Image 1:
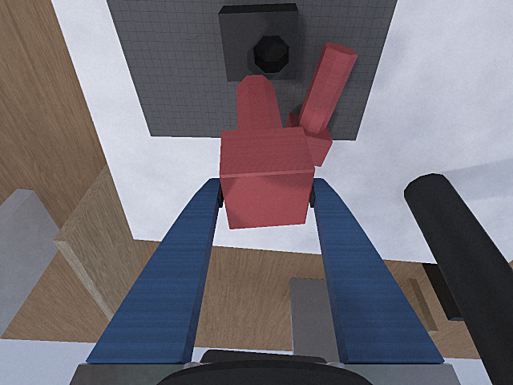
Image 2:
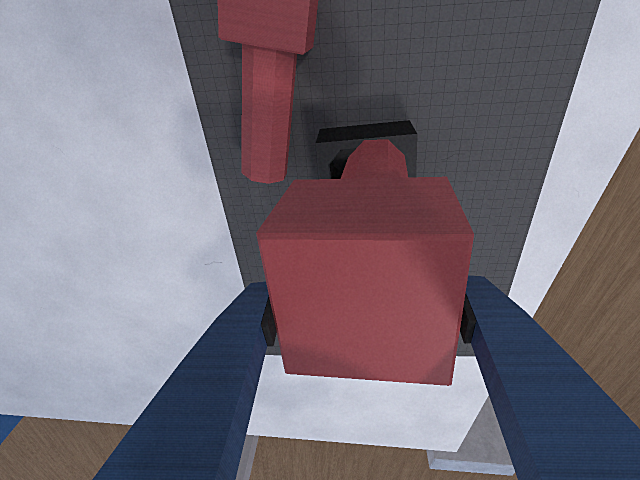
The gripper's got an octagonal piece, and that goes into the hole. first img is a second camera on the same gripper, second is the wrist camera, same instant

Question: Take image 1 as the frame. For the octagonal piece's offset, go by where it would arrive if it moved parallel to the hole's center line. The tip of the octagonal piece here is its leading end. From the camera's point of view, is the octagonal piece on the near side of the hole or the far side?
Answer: The far side.
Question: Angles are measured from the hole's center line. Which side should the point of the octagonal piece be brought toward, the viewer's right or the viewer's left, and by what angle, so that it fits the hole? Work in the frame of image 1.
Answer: The viewer's right, 5°
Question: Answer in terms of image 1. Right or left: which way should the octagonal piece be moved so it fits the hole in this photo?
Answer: right
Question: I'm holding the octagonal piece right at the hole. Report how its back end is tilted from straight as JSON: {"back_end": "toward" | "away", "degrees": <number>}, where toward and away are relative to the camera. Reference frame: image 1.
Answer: {"back_end": "away", "degrees": 4}
